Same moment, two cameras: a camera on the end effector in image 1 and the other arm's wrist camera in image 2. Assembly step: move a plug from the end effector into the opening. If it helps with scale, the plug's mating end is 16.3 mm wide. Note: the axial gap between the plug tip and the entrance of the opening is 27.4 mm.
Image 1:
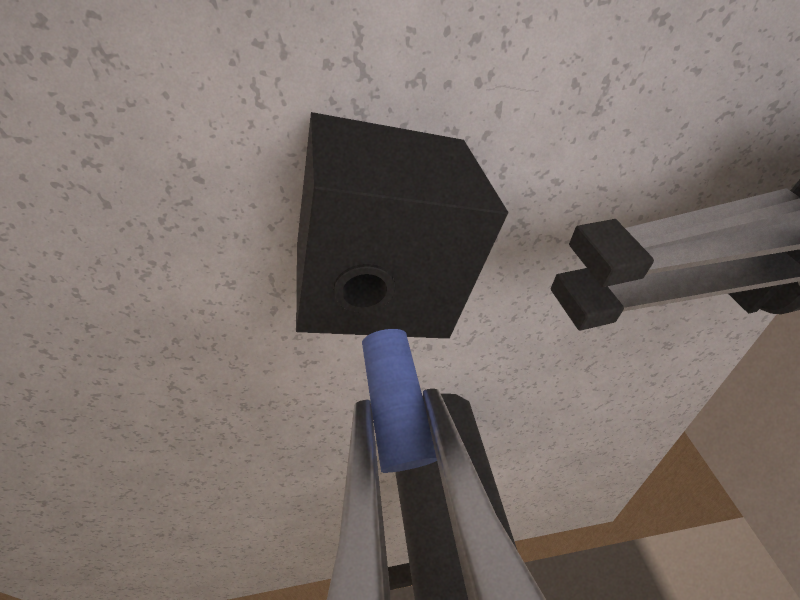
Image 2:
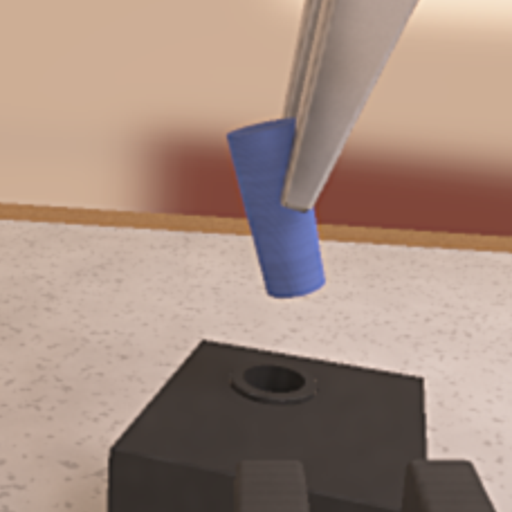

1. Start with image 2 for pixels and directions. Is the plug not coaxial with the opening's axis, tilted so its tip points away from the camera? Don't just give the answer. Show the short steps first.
If it were straight, the plug would be seen about 73° from end-on
It's seen about 69° from end-on
Its tail end leans 73 - 69 = 4° toward the camera, so its tip points away from the camera
=> Yes

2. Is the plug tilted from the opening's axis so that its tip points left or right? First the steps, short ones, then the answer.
Tip at (295, 286)
30 mm back along its center line: (271, 171)
If it were straight, that would be at (308, 168)
The difference has a component of 36.5 px left
At about 4.17 px/mm, that's 36.5 / 4.17 = 8.8 mm
Its tail end leans asin(8.8 / 30) = 17° that way, so its tip points right
=> Right

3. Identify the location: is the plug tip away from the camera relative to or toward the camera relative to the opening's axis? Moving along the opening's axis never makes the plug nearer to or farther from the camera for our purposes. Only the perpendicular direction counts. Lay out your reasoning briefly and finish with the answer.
Image 2: tip at (295, 286), opening at (273, 378)
Image 1: tip at (384, 339), opening at (364, 291)
Let g be the gap along the axis, d the offset away from image 2's camera, and s the offset to the right in image 2
s ≈ 3.1 mm
In image 2 it looks 23.4 mm out along the axis: 0.91 g + 0.42 d = 23.4
In image 1 it looks 4.0 mm across the axis (right is positive): -0.99 d + 0.16 s = 4.0
Solving: g = 27.3 mm, d = -3.5 mm
=> Toward

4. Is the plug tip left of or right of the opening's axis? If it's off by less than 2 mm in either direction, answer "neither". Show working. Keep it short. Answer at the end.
Tip at (295, 286), opening at (273, 378)
Gap along the axis ≈ 27.4 mm
Pushed straight in, it lands at (284, 385)
Its miss has a component of 11.7 px right
Scale that way ≈ 3.77 px/mm
Offset = 11.7 / 3.77 = 3.1 mm
=> Right
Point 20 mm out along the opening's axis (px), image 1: (370, 329)
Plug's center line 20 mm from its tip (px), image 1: (396, 396)
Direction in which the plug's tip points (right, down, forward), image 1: [-0.20, -0.86, 0.46]
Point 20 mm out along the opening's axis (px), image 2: (281, 308)
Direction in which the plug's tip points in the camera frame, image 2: [0.22, 0.93, 0.30]
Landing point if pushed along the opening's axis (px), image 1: (374, 284)

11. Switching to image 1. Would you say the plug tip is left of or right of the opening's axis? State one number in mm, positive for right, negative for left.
4.1

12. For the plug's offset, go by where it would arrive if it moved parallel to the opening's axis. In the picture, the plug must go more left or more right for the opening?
More left

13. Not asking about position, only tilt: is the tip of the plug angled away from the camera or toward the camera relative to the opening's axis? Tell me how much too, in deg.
18° toward

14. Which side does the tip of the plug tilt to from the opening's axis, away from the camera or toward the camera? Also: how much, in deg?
18° toward
